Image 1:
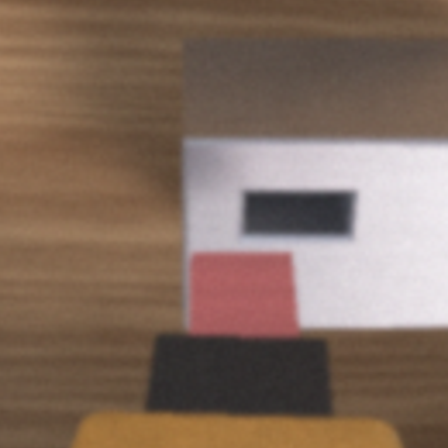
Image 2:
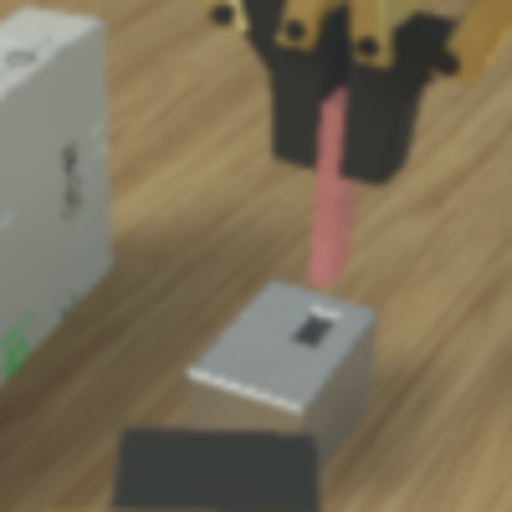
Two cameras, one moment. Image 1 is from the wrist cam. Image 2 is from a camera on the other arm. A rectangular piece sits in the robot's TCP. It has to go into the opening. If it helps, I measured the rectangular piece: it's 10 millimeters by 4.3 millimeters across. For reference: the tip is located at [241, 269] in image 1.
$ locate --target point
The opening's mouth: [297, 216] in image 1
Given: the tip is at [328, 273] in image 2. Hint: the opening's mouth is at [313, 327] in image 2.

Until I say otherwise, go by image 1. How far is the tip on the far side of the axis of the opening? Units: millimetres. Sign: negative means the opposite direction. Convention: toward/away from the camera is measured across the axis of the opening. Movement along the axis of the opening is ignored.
-0.7

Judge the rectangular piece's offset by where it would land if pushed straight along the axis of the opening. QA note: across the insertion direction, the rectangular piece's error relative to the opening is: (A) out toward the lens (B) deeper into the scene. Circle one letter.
A

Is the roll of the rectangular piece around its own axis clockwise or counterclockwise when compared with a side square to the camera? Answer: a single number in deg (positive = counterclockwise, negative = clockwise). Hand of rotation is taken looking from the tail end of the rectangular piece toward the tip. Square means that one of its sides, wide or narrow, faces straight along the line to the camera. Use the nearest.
-3

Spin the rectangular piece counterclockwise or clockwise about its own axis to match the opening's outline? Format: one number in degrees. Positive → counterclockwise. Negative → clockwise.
0

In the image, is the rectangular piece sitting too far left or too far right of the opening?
Left

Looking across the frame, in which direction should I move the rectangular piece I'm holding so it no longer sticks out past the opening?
To the right.
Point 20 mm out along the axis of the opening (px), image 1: [315, 334]
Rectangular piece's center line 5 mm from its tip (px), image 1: [242, 298]
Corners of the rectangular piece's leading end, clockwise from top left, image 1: [190, 250], [292, 251], [290, 286], [190, 286]
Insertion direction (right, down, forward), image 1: [-0.08, -0.56, 0.82]
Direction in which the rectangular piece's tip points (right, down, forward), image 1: [-0.05, -0.55, 0.83]
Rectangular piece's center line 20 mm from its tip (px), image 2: [336, 187]
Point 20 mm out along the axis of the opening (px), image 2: [319, 243]
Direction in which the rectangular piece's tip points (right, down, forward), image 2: [-0.05, 0.82, 0.57]
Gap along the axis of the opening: 9.3 mm
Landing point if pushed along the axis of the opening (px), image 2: [326, 311]
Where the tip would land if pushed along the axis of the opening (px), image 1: [237, 217]

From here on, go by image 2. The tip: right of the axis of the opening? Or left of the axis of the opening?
Right

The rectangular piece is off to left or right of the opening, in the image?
Right
